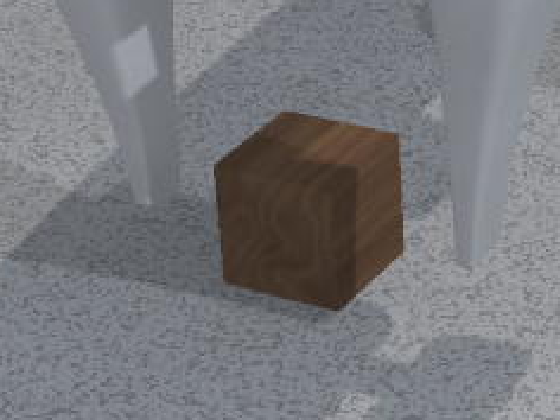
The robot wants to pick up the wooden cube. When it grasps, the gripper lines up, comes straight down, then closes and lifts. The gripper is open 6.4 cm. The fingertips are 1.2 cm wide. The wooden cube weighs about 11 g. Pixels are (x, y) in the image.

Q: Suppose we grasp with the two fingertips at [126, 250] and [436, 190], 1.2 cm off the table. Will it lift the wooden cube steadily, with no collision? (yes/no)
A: yes
